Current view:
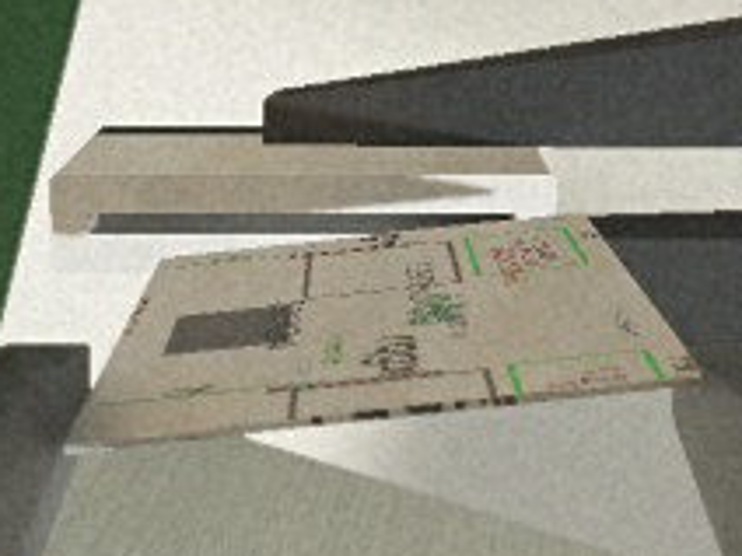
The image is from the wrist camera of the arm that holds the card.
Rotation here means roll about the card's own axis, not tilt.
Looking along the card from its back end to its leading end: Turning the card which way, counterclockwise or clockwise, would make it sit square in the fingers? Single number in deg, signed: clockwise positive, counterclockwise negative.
+6
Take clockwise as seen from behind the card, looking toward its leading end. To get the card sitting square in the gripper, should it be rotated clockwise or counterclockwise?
clockwise
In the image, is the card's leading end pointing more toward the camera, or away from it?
away
